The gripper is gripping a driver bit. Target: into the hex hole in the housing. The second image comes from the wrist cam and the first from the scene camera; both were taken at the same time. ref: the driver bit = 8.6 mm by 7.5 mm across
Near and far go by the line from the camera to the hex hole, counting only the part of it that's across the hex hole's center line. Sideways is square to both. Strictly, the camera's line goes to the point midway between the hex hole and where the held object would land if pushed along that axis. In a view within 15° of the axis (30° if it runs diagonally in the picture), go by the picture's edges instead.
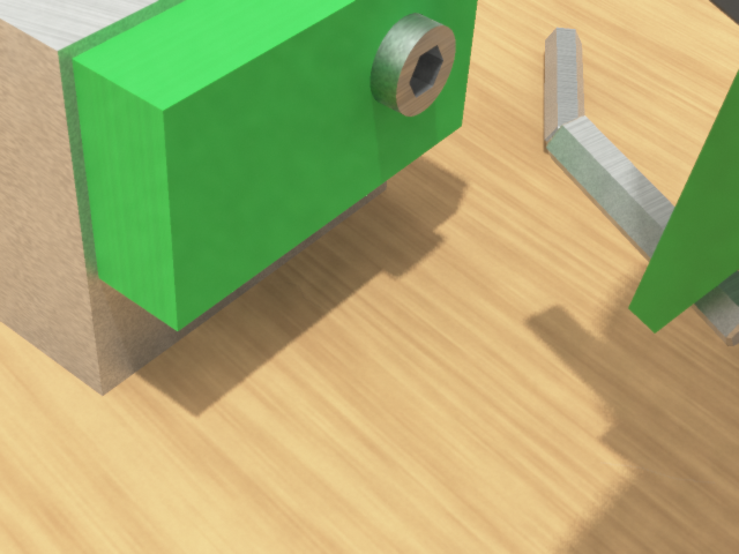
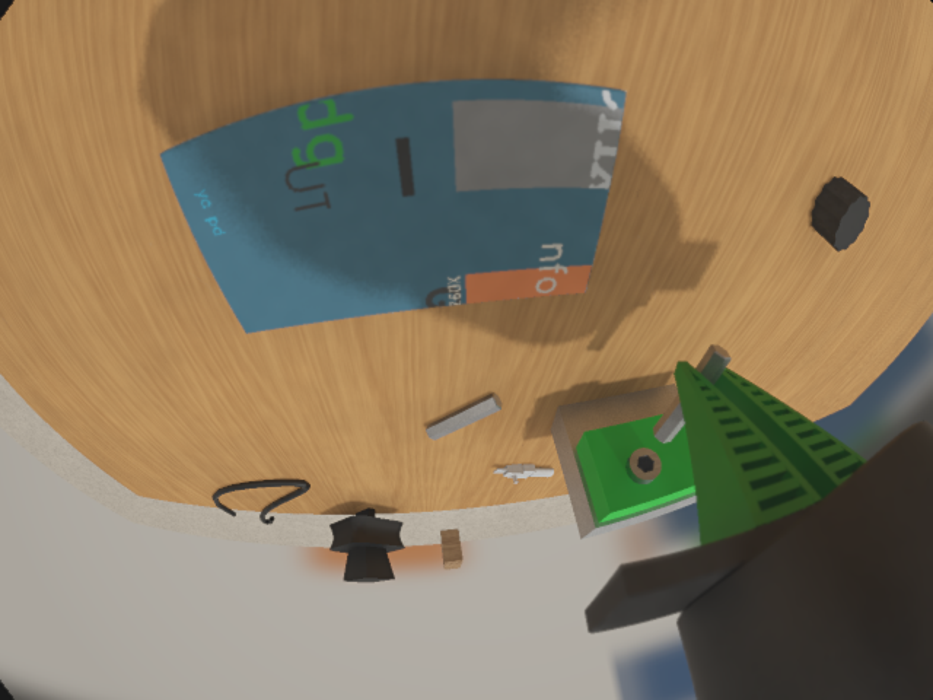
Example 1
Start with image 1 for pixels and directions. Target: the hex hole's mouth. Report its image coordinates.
x=426, y=71
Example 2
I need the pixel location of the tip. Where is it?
x=566, y=135
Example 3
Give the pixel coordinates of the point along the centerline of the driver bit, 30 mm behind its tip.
x=699, y=274
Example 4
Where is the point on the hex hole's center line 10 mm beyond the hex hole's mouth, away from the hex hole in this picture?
x=478, y=96
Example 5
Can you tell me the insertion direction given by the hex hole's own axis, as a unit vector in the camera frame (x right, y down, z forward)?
[-0.77, -0.46, 0.44]
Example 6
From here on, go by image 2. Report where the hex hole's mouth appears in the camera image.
x=645, y=463
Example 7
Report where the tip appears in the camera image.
x=661, y=435
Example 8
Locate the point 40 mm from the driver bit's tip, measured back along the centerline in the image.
x=721, y=351
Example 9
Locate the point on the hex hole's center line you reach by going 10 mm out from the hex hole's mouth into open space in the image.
x=654, y=454
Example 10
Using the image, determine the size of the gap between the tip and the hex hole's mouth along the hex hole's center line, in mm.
24 mm
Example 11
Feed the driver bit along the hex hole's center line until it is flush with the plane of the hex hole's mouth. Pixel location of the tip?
x=638, y=461
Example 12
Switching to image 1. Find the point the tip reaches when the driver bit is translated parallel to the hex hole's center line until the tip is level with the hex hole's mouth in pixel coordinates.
x=437, y=73
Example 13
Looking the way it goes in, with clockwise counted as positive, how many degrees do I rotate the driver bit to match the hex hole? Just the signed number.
+4.8
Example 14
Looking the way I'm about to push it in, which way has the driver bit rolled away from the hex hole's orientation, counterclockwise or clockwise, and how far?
Counterclockwise, 4.8°.
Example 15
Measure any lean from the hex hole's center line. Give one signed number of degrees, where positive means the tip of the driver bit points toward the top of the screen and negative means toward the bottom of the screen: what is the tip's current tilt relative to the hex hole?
17.8
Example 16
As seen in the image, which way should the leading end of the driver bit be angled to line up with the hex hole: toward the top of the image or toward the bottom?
bottom
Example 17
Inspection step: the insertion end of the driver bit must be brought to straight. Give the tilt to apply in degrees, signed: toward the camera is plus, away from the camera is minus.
6.3°
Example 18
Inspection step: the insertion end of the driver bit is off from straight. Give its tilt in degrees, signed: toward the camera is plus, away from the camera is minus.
-6.3°
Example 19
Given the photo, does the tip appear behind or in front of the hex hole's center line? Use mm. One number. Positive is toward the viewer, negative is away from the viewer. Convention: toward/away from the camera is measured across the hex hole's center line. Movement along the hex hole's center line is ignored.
-4
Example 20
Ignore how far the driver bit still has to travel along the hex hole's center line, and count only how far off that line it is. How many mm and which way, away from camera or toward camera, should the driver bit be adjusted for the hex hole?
4 mm toward the camera.
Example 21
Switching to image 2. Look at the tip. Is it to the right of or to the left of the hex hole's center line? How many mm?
left, 3 mm
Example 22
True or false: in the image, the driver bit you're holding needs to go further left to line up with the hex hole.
False
